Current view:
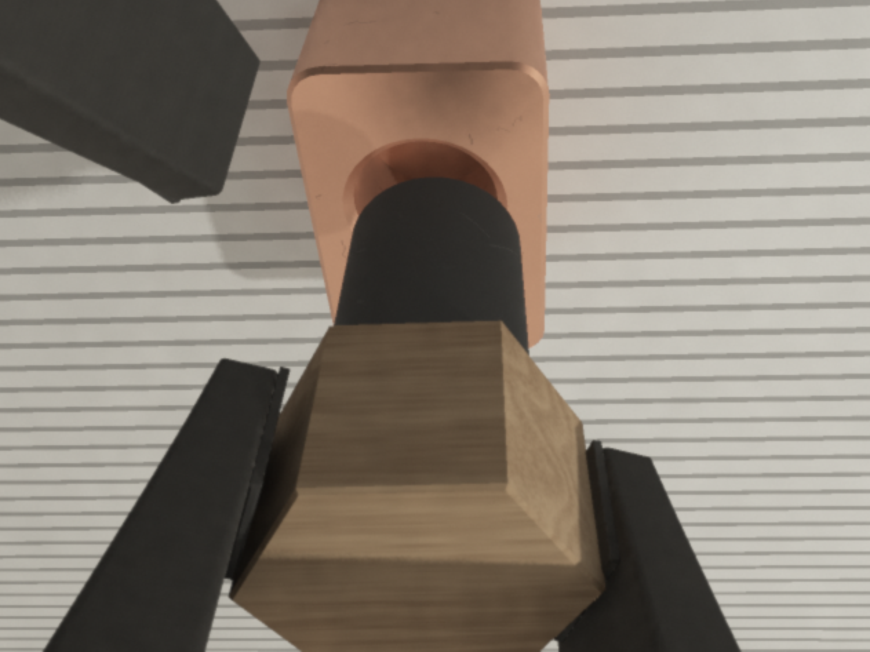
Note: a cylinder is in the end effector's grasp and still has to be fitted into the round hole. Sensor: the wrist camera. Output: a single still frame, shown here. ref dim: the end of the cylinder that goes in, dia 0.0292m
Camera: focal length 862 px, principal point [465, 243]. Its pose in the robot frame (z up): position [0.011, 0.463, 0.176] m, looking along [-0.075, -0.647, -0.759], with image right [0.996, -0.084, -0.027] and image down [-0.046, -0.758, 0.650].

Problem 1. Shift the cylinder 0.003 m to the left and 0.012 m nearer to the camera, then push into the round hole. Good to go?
Not yet. That move goes the wrong way. Swing the cylinder's back end 5° further from the camera, pivoting on its tip. Move the cylinder 0.003 m to the left and 0.012 m further from the camera. Then guide it straight in.
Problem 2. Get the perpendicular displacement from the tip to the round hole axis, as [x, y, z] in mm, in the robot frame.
[-4.9, -11.7, 0.0]
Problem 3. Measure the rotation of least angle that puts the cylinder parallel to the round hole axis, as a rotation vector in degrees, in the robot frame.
[5, -2, 0]
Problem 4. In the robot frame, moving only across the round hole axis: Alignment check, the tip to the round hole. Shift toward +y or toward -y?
-y
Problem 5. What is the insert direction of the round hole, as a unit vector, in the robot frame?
[0.00, 0.00, -1.00]
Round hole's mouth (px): [425, 207]
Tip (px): [435, 249]
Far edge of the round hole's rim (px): [420, 261]
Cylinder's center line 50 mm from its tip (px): [422, 483]
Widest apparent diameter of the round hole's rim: 145 px
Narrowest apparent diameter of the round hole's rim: 113 px
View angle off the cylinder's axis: 36°
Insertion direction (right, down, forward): [0.03, -0.65, 0.76]
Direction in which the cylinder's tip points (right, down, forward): [0.01, -0.58, 0.82]
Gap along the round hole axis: 0.027 m
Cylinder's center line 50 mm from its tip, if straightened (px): [415, 505]
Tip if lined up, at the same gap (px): [415, 299]
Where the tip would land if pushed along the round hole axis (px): [443, 159]
